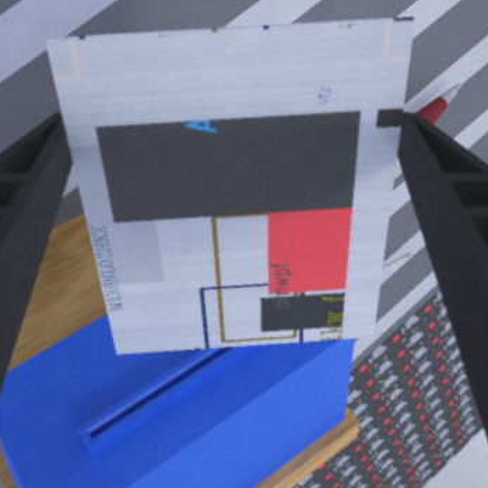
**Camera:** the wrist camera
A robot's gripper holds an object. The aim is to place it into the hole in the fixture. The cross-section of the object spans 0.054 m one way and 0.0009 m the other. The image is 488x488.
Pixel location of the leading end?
(245, 344)
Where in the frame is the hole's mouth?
(200, 362)
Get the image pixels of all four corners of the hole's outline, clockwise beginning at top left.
(93, 428), (291, 300), (295, 304), (96, 433)
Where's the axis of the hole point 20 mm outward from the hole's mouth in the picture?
(196, 310)
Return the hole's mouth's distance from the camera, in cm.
19.9 cm
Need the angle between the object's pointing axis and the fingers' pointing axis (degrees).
70 deg
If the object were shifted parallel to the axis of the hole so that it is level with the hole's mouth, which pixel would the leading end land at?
(245, 373)
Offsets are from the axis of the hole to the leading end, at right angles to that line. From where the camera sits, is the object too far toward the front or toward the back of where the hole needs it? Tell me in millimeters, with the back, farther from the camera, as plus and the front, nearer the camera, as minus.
-3 mm
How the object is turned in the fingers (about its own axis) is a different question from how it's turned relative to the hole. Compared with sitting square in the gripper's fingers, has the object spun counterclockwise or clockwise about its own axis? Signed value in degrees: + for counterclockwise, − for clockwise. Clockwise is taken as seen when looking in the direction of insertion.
3
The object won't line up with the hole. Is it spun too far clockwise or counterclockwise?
It's spun 32° too far clockwise.
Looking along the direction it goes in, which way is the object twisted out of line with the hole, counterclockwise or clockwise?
It's twisted 32° clockwise out of line.
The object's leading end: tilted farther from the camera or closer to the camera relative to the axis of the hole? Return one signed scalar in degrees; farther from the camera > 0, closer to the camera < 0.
1
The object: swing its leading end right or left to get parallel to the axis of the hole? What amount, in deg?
Left, 1 deg
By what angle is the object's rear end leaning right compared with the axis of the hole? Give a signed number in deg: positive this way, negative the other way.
-1
